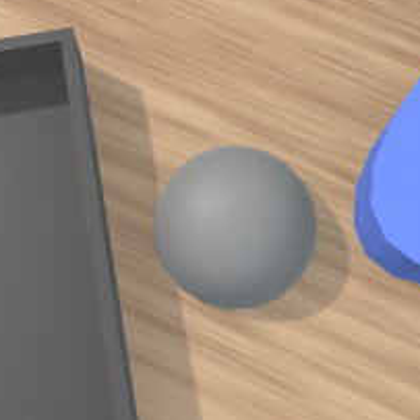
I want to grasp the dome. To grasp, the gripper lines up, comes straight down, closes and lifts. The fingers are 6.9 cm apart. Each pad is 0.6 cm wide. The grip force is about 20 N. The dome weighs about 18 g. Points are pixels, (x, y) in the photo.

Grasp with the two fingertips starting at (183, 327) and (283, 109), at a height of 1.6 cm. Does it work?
No.
